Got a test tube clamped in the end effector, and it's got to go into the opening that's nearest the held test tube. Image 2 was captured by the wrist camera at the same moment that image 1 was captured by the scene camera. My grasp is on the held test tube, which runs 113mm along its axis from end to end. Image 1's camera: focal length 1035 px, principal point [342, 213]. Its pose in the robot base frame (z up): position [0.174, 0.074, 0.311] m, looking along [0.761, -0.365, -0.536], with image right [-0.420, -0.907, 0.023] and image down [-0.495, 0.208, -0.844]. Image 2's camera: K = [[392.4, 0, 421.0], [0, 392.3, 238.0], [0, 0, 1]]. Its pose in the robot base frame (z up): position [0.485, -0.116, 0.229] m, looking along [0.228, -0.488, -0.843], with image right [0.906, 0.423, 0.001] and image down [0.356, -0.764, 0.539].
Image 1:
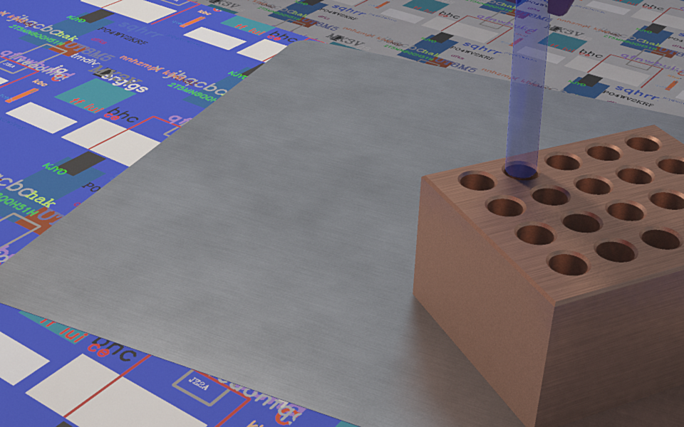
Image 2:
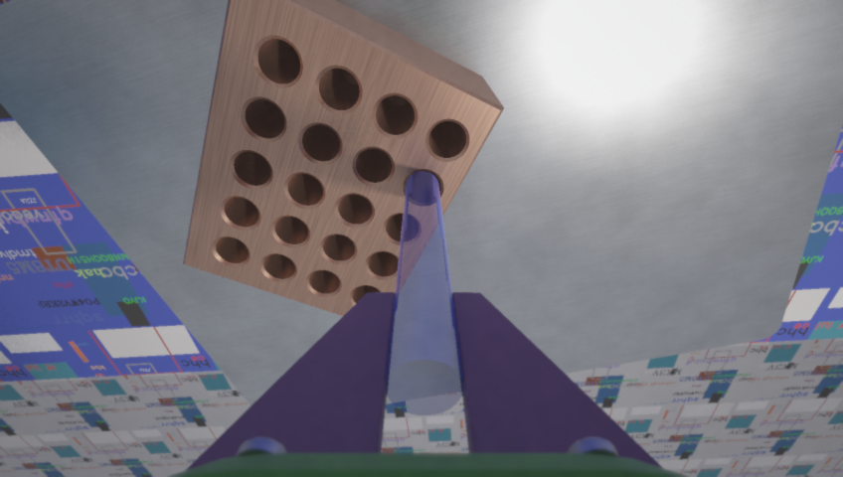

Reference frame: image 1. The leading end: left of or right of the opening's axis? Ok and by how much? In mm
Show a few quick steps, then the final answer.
Leading end at [520, 170], opening at [521, 170]
Gap along the axis ≈ 0.8 mm
Pushed straight in, it lands at [520, 171]
Its miss has a component of 0.5 px left
Scale that way ≈ 2.16 px/mm
Offset = 0.5 / 2.16 = 0.2 mm
=> Left, 0.2 mm

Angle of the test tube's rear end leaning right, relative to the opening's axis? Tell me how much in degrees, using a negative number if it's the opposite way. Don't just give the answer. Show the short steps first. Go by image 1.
Leading end at [520, 170]
50 mm back along its center line: [527, 76]
If it were straight, that would be at [533, 72]
The difference has a component of 5.3 px left
At about 2.3 px/mm, that's 5.3 / 2.3 = 2.3 mm
Its rear end leans asin(2.3 / 50) = 3° that way, so its leading end points right
=> -3

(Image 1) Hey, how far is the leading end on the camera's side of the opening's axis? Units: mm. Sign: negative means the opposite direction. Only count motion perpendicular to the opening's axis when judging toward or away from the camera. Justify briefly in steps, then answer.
Image 1: leading end at [520, 170], opening at [521, 170]
Image 2: leading end at [422, 186], opening at [423, 188]
Let g be the gap along the axis, d the offset away from image 1's camera, and s the offset to the right in image 1
s ≈ -0.2 mm
In image 1 it looks 0.0 mm out along the axis: 0.87 g + 0.49 d = 0.0
In image 2 it looks -0.8 mm out along the axis: 0.43 g + 0.8 d + 0.42 s = -0.8
Solving: g = 0.7 mm, d = -1.3 mm
=> 1.3

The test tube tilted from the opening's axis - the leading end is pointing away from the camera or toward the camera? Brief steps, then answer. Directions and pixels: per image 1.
If it were straight, the test tube would be seen about 61° from end-on
It's seen about 56° from end-on
Its rear end leans 61 - 56 = 5° toward the camera, so its leading end points away from the camera
=> Away
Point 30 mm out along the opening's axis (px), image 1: [528, 113]
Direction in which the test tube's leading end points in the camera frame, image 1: [0.04, 0.80, 0.60]
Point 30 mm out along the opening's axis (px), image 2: [423, 221]
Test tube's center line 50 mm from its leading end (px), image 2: [423, 237]
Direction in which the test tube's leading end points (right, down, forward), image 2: [0.00, -0.45, 0.89]
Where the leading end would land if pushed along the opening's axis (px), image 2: [422, 185]
